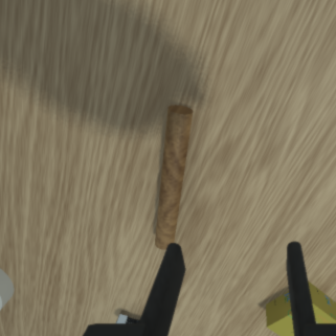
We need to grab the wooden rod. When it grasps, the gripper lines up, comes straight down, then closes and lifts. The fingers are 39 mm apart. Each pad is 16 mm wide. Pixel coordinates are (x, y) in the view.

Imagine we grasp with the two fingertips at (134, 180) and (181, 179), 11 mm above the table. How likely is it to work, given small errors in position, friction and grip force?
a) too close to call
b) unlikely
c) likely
b
